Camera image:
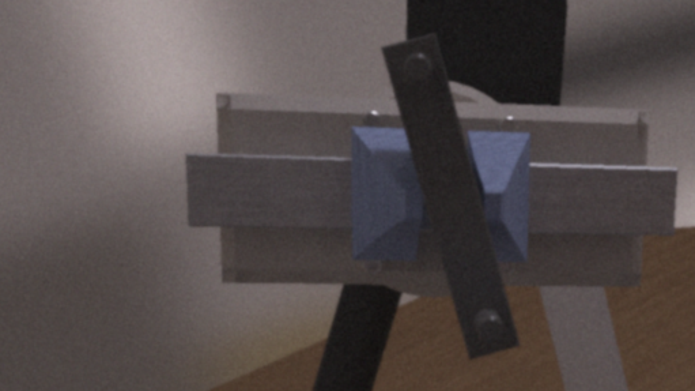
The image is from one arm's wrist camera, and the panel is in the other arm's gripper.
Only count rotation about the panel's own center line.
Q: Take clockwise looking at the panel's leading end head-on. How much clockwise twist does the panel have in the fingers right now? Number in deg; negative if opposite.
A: -16
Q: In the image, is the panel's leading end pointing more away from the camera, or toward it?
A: Toward
